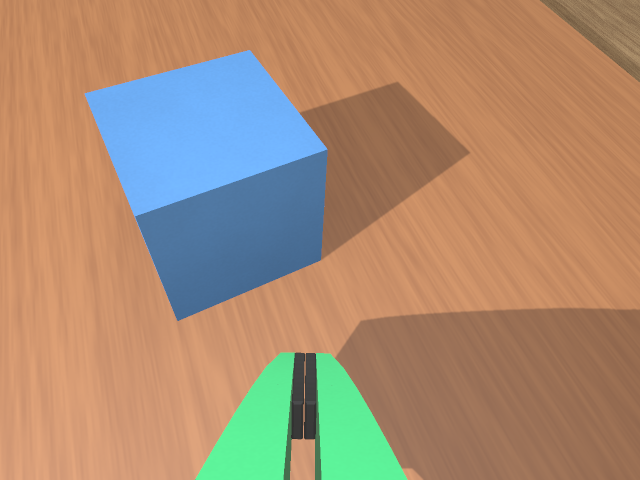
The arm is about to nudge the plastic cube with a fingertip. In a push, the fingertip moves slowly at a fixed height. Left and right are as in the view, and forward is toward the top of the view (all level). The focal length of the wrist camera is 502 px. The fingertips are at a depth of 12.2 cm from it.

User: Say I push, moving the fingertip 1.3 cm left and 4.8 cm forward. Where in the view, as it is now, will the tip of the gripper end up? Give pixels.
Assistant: (266, 215)

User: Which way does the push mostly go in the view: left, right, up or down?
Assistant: up

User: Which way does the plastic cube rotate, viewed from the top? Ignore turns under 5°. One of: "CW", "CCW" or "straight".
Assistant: CCW
